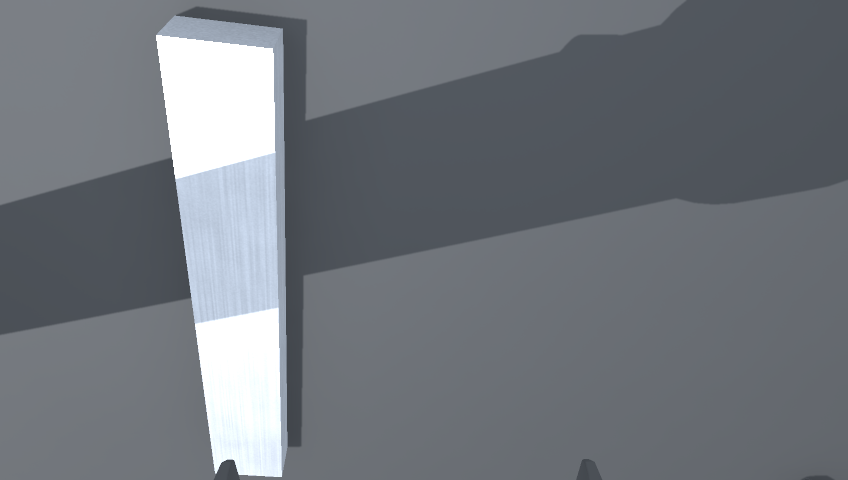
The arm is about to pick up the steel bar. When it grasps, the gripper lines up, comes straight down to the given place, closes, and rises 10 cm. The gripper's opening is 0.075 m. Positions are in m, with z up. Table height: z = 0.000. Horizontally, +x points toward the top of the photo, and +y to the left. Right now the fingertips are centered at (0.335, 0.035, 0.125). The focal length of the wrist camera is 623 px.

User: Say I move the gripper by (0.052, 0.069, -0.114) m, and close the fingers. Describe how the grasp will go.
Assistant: It swings in the fingers, since they grip too far from its center of mass.

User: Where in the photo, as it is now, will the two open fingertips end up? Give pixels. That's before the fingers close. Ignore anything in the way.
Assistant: (68, 52) and (309, 55)
